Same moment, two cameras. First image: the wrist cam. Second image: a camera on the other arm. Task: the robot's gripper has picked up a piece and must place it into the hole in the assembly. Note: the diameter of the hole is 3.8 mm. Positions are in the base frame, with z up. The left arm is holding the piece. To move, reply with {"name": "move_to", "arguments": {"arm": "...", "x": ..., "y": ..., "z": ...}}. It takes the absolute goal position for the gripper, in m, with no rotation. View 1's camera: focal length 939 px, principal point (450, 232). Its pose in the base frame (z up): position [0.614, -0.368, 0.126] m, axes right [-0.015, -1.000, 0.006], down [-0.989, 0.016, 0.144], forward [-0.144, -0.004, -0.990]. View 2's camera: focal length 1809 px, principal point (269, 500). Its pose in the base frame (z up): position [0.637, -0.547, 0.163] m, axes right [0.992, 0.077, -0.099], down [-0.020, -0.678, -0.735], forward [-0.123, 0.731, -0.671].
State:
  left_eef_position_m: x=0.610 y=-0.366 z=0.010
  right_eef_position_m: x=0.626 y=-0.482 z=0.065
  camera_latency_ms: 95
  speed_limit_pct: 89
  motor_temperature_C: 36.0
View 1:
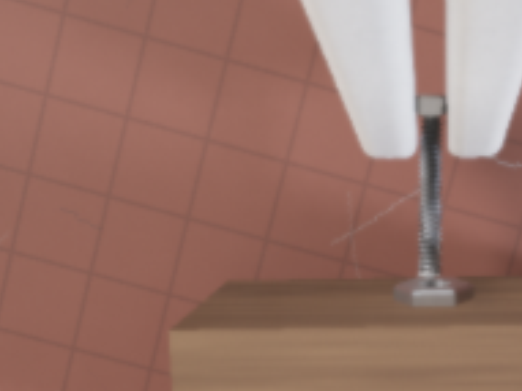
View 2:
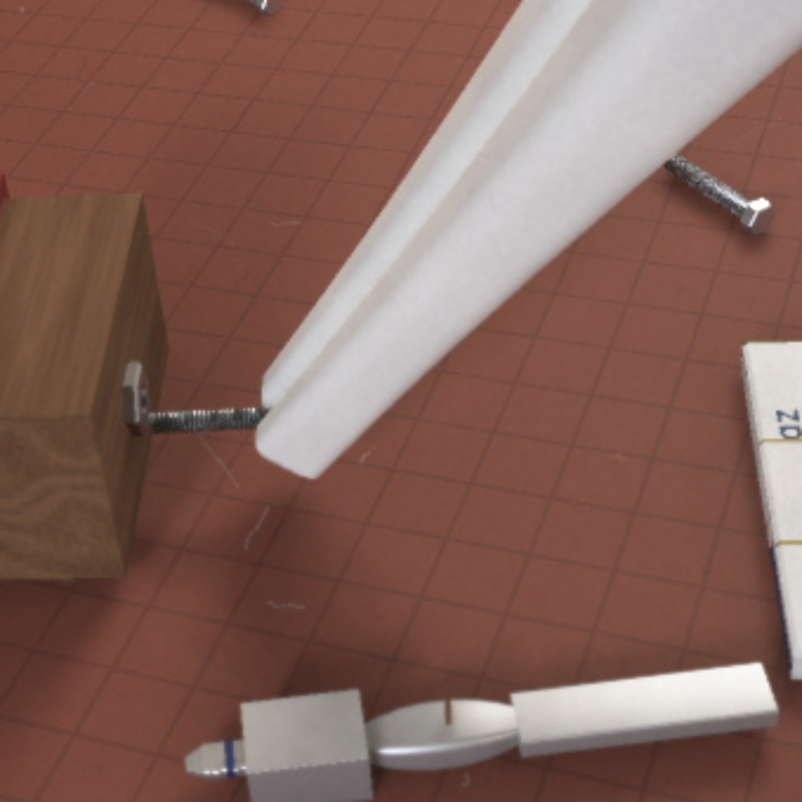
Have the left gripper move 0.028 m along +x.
{"name": "move_to", "arguments": {"arm": "left", "x": 0.638, "y": -0.366, "z": 0.010}}
